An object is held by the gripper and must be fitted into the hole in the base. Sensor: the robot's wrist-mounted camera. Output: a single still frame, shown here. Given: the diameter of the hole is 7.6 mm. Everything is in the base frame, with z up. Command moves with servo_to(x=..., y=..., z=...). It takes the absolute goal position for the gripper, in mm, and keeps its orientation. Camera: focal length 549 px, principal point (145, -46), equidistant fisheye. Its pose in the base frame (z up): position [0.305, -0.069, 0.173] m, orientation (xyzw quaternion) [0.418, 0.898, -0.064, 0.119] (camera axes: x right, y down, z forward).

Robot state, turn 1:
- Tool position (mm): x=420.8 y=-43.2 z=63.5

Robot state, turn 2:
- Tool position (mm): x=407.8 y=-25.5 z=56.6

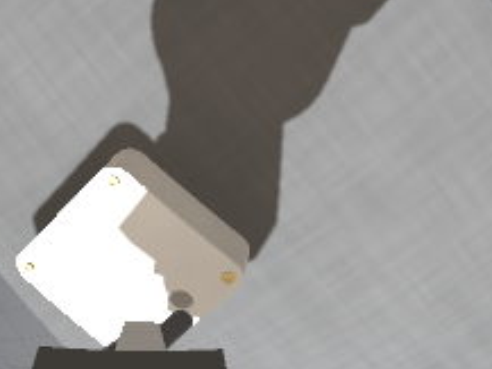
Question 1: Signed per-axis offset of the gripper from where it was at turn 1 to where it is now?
x=-13.0 y=17.7 z=-6.9
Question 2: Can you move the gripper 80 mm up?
servo_to(x=407.8, y=-25.5, z=136.6)
